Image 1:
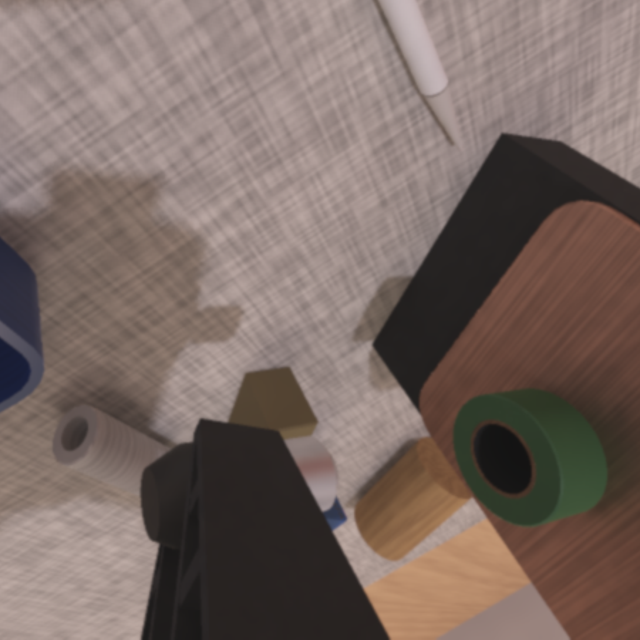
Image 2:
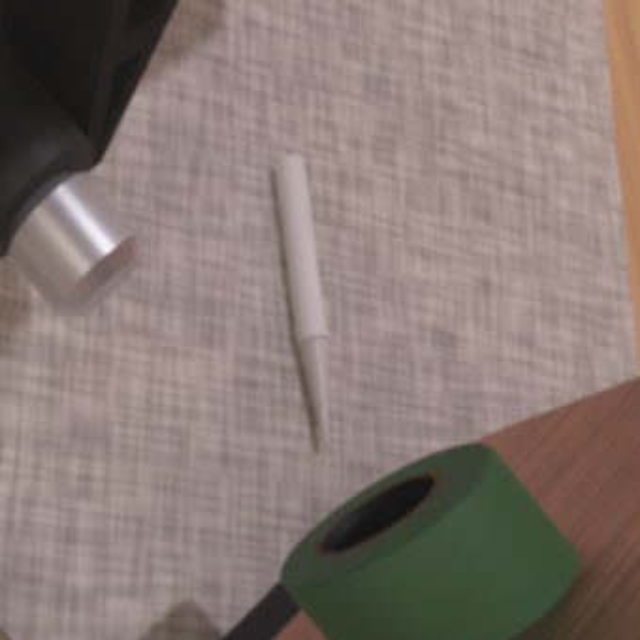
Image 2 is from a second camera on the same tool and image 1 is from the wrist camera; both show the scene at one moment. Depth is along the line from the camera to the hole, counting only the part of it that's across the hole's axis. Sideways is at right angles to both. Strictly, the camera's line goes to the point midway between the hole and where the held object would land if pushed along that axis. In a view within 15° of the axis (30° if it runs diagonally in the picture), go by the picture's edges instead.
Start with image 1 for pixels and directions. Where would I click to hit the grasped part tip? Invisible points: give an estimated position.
[324, 470]
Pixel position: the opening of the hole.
[501, 458]
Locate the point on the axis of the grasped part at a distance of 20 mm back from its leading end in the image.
[238, 486]
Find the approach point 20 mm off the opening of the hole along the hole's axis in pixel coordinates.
[436, 472]
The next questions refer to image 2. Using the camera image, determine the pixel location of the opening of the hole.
[375, 514]
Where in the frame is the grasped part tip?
[108, 289]
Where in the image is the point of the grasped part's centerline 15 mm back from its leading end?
[34, 199]
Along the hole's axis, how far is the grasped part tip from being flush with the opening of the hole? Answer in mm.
43.4 mm
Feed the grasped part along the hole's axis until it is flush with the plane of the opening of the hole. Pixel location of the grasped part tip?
[318, 545]
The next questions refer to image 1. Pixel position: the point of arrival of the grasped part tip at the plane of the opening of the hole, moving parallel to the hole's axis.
[472, 442]
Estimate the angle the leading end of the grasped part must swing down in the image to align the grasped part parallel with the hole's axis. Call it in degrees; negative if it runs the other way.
0
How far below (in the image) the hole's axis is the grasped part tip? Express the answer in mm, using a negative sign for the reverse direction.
-4.4
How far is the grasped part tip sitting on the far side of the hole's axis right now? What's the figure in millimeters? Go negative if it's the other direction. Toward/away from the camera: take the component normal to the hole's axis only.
6.5
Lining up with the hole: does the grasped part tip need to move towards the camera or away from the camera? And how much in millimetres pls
6.5 mm towards
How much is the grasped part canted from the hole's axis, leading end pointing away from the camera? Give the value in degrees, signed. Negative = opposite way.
0
